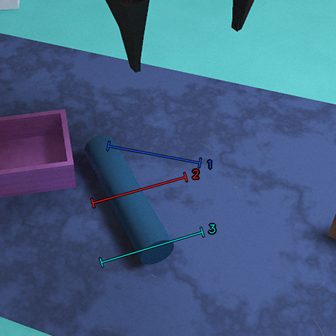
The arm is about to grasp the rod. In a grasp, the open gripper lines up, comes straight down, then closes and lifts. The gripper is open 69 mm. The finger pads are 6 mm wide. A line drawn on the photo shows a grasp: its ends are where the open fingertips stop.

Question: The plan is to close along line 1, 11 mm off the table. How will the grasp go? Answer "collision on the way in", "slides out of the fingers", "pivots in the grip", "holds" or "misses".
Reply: collision on the way in
